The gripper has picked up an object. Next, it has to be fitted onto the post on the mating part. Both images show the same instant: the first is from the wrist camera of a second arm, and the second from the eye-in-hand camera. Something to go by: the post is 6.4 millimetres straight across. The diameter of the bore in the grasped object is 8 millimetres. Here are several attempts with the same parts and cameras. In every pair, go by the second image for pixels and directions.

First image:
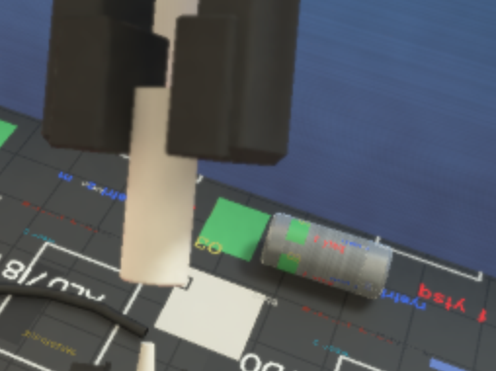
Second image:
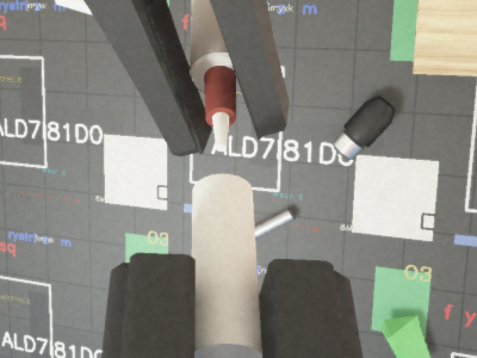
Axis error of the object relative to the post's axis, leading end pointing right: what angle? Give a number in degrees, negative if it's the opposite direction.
0
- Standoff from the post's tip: 9.4 mm

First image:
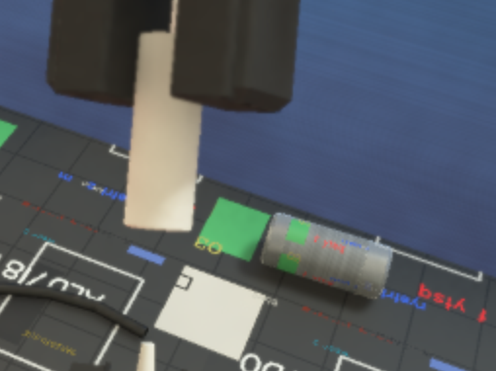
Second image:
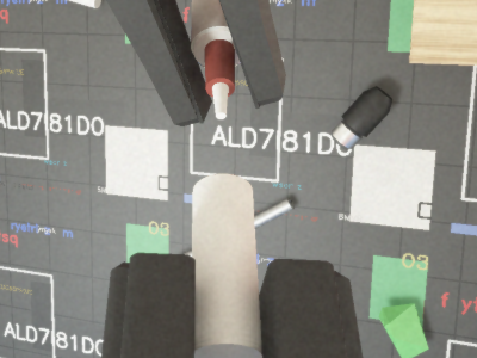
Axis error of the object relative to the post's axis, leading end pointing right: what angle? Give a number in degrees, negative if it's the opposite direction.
0
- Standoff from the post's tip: 17.5 mm

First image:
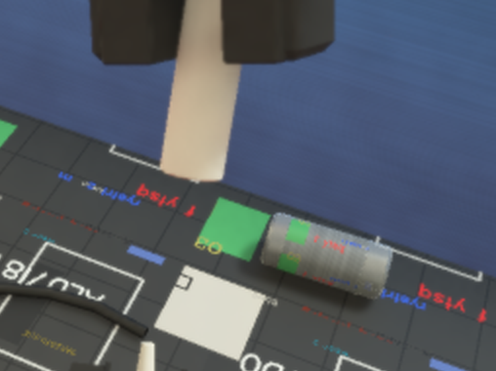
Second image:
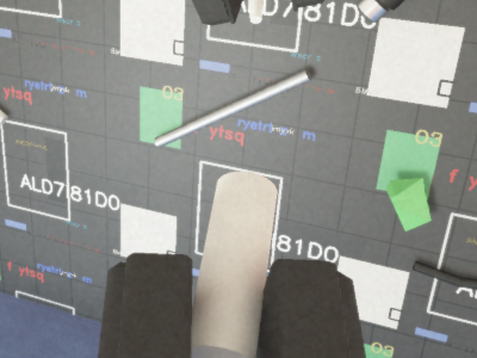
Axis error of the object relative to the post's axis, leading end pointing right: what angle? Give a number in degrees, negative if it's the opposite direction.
7
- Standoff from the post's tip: 26.1 mm

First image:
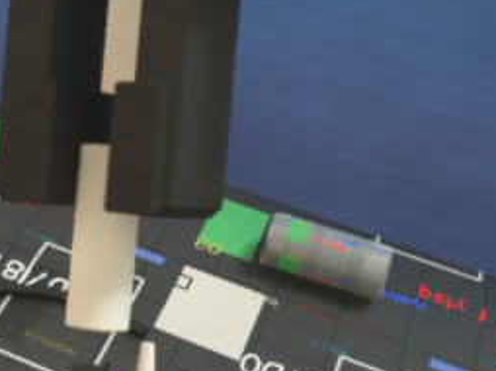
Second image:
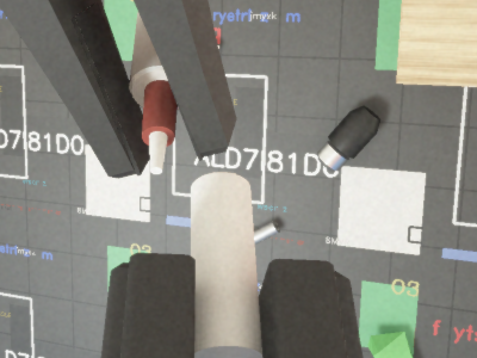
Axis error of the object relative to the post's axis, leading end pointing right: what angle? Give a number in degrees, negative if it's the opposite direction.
-1
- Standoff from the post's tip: 0.4 mm
